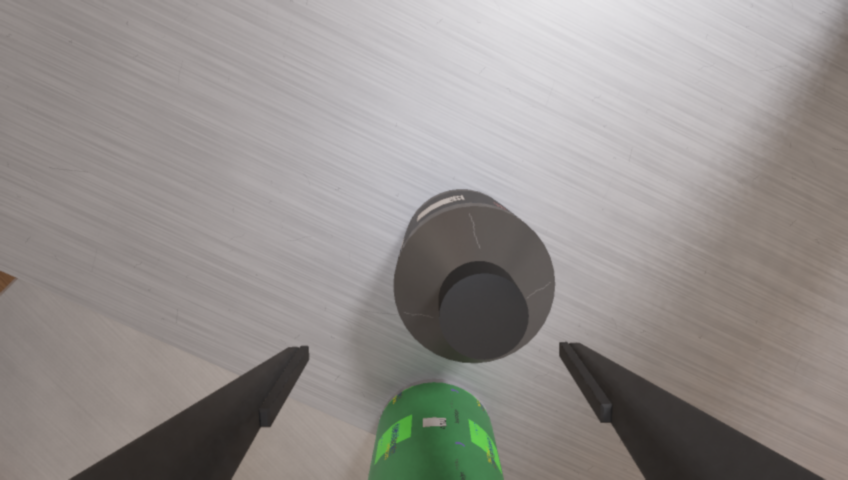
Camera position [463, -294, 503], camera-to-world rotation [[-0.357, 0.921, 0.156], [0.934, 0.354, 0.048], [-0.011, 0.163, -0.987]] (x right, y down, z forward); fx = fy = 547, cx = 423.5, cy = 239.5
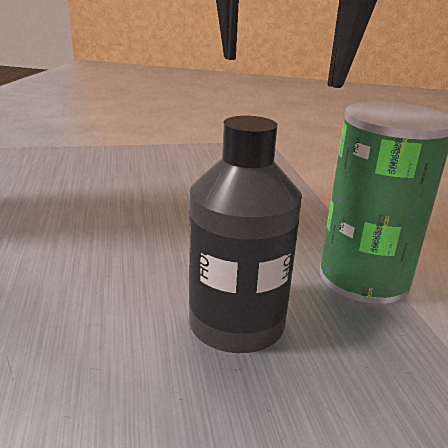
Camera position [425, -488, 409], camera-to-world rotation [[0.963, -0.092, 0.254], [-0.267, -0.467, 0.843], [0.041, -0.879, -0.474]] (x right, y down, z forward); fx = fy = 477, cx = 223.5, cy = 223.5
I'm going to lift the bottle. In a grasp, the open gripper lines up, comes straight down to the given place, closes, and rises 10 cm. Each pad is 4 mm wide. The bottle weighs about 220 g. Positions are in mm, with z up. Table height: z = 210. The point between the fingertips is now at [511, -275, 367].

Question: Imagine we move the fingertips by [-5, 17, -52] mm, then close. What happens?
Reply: It's held firmly, and lifts cleanly.
